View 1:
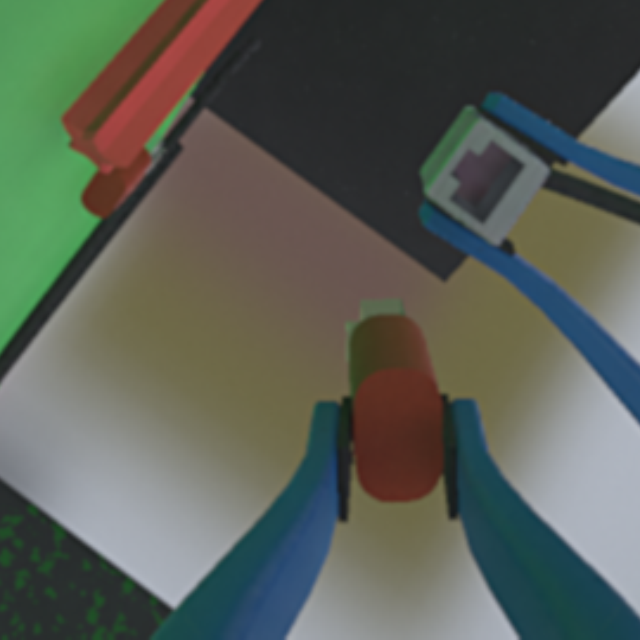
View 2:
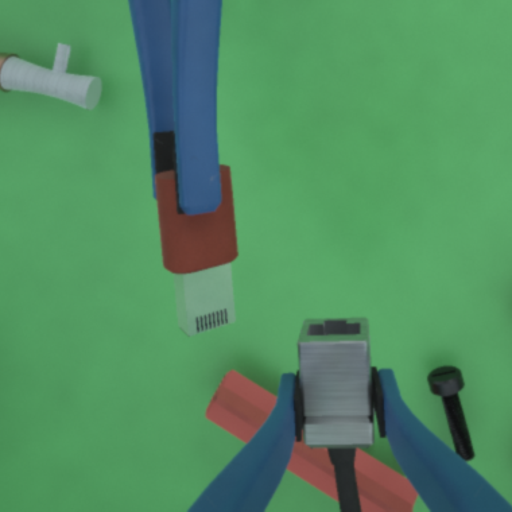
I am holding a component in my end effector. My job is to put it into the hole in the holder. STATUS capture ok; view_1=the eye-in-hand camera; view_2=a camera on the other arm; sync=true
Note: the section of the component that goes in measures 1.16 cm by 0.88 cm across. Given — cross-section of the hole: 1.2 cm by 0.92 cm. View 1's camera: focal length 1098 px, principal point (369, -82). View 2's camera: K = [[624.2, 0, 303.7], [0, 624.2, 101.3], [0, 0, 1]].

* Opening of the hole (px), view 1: (487, 182)
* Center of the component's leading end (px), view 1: (381, 335)
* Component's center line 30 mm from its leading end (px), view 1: (394, 414)
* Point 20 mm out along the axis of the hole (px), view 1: (500, 204)
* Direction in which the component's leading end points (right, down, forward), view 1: [-0.05, 0.03, 1.00]
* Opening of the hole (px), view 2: (334, 329)
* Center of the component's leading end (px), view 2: (207, 324)
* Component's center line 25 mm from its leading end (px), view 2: (197, 219)
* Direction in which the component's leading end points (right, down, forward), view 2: [0.08, 0.99, 0.09]
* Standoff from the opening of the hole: 1.7 mm
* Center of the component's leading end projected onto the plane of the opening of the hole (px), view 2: (207, 332)
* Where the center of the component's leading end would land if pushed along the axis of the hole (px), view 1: (381, 332)
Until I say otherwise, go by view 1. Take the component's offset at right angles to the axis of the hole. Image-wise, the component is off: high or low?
Low
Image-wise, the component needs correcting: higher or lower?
Higher
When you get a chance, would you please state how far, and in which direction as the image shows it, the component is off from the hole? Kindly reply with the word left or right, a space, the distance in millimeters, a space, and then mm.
left 17.3 mm
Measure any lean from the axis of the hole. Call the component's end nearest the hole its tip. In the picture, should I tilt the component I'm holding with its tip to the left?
No
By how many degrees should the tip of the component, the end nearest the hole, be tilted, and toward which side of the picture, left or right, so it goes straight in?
4° to the right
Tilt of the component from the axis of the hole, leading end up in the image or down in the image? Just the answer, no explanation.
Up
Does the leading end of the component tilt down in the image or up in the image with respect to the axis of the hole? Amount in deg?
Up, 3 degrees
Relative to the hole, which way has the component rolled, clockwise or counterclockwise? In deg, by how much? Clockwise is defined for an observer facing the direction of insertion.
Counterclockwise, 37 degrees
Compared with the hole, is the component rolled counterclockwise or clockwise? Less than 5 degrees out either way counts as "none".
Counterclockwise
